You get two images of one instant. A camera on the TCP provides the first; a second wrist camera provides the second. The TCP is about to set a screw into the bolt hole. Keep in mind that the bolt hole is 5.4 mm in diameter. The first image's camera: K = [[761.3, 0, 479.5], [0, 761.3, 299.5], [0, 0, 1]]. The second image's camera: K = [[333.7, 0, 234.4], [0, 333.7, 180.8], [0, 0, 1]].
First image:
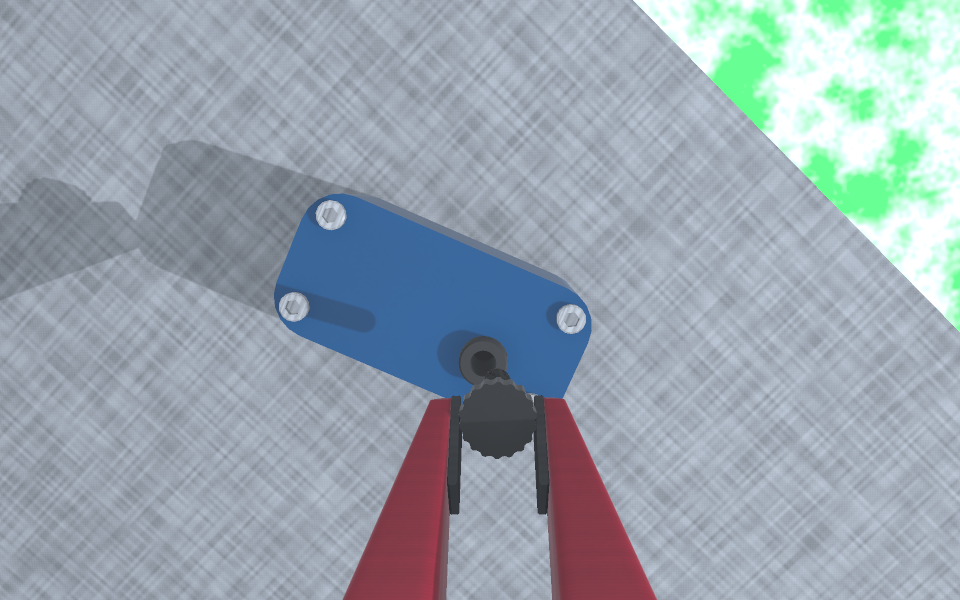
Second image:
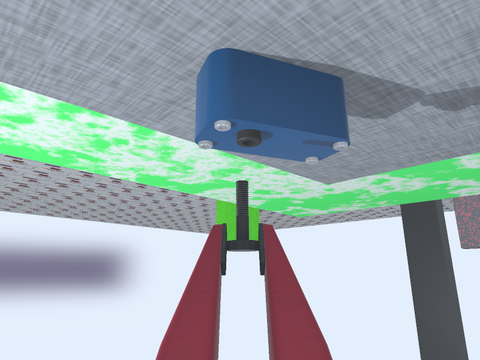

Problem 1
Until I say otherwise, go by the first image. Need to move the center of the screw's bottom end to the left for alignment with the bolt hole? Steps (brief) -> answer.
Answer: Leading end at (497, 380), bolt hole at (483, 363)
Gap along the axis ≈ 15.9 mm
Pushed straight in, it lands at (497, 363)
Its miss has a component of 14.1 px to the right
Scale that way ≈ 4.86 px/mm
Offset = 14.1 / 4.86 = 2.9 mm
So: yes
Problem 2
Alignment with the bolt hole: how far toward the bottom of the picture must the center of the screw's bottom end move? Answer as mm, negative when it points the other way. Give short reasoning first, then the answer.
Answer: Leading end at (497, 380), bolt hole at (483, 363)
Gap along the axis ≈ 15.9 mm
Pushed straight in, it lands at (497, 363)
Its miss has a component of 0.6 px toward the top of the picture
Scale that way ≈ 4.76 px/mm
Offset = 0.6 / 4.76 = 0.1 mm
So: 0.1
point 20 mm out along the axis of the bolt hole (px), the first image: (481, 386)
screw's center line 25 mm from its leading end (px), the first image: (497, 418)
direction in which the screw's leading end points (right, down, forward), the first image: [0.02, -0.13, 0.99]
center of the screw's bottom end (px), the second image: (242, 181)
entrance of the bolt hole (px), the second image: (249, 142)
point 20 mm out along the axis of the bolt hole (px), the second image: (249, 192)
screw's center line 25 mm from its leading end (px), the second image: (242, 247)
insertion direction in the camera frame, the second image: [0.00, -0.96, 0.26]
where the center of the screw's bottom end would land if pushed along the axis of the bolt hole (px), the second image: (241, 143)
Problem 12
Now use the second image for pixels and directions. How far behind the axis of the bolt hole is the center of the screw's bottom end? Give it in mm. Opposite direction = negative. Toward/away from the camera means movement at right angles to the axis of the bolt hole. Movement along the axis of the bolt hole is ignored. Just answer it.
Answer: 0.1
